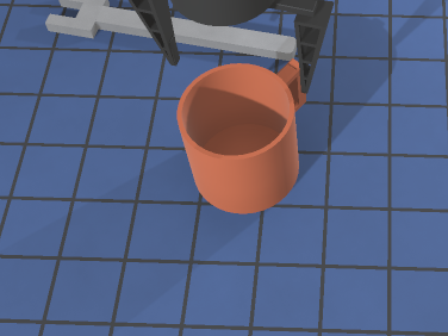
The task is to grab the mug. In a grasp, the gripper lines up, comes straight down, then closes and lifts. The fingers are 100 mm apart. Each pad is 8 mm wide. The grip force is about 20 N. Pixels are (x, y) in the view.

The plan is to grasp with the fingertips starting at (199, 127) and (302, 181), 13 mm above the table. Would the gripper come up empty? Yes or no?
No
